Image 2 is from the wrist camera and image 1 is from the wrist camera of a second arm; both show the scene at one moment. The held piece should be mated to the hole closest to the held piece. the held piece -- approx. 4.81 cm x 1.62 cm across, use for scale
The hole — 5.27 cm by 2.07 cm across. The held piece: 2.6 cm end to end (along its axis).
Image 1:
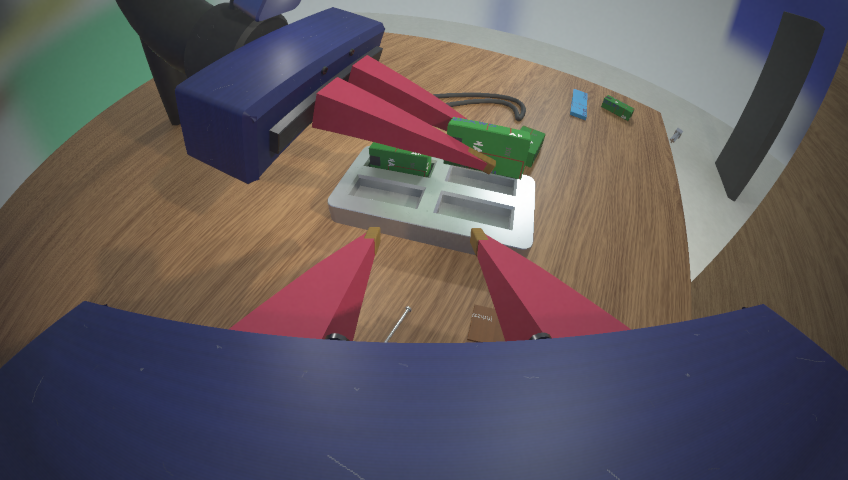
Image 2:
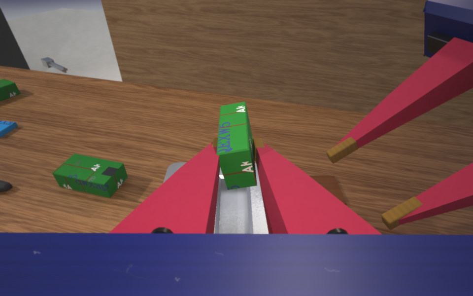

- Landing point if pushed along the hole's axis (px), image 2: (239,203)
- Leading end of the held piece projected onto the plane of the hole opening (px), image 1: (474,212)
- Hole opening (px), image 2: (234,202)
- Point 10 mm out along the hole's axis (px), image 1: (477,199)
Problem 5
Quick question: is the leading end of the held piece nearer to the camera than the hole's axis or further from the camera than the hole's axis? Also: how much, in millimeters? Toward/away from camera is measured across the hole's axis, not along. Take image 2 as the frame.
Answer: Nearer, 0.3 mm
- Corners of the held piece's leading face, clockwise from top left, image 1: (448,155), (520,170), (520,179), (444,163)
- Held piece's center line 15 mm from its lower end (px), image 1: (487,144)
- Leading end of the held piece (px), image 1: (483,166)
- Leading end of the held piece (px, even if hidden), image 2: (241,159)
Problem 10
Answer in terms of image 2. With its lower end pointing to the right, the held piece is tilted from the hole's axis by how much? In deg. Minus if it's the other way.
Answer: 12.7
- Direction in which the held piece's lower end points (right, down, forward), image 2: [0.20, 0.77, 0.61]
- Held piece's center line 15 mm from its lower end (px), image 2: (236,140)
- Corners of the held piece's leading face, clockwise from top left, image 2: (230,139), (251,135), (256,185), (229,189)
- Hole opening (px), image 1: (475,209)
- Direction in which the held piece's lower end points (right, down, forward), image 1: [-0.08, 0.79, 0.61]
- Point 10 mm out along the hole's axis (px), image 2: (234,193)
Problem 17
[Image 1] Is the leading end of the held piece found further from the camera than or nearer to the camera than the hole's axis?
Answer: Nearer
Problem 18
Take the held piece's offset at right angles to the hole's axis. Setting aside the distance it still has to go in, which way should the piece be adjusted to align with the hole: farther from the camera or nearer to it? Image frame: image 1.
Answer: Farther
